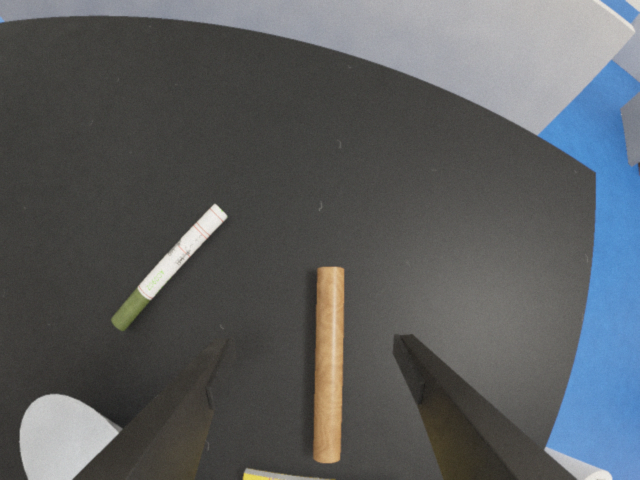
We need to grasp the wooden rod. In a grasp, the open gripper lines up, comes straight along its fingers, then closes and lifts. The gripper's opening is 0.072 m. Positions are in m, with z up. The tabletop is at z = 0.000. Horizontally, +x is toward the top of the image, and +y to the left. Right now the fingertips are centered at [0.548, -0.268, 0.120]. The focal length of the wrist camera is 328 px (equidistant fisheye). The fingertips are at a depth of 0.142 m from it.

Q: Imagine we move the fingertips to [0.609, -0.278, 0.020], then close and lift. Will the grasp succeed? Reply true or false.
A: false

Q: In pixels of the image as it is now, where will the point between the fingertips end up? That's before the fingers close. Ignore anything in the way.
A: [327, 259]

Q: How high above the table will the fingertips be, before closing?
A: 0.020 m
